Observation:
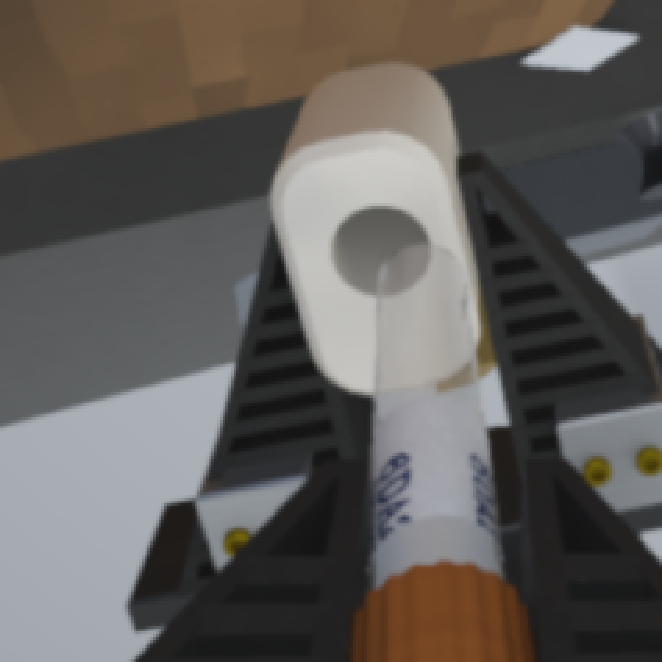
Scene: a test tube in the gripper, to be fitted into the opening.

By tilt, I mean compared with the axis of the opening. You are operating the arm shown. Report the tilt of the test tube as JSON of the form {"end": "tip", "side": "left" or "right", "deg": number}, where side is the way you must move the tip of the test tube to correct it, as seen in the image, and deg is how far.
{"end": "tip", "side": "right", "deg": 3.5}

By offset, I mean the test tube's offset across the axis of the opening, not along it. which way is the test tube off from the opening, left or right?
right

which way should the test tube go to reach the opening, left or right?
left

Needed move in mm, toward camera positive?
-0.9 mm

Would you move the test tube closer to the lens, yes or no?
No
